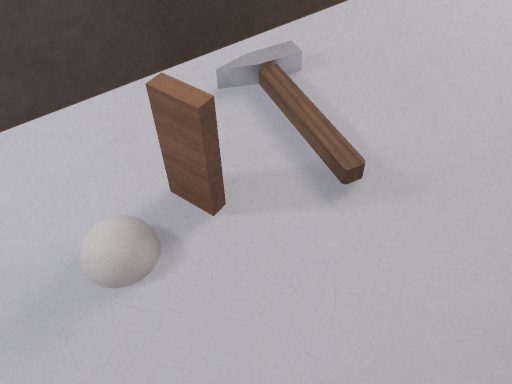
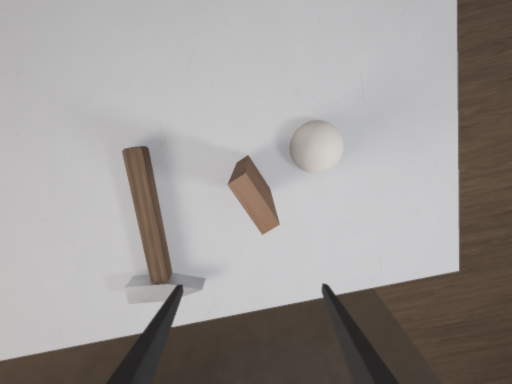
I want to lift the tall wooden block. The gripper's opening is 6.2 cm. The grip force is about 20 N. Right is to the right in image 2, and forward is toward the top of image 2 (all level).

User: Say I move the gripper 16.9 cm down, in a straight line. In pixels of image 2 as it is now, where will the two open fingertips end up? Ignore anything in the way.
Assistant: (224, 190) and (280, 190)

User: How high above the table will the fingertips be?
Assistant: 5.5 cm

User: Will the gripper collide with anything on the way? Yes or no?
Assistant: No
